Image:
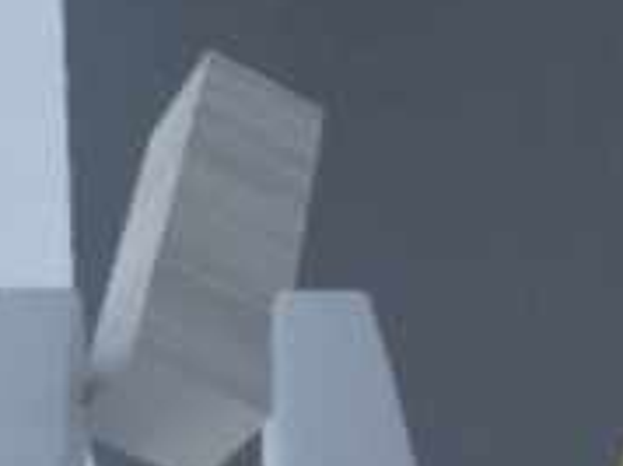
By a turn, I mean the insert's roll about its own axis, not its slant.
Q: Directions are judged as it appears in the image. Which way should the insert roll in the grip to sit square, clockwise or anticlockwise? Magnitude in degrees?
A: 26 deg anticlockwise
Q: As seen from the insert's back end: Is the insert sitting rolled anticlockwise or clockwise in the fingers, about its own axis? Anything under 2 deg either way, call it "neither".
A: clockwise
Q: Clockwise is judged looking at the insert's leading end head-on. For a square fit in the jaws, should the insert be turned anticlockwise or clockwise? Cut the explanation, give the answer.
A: clockwise
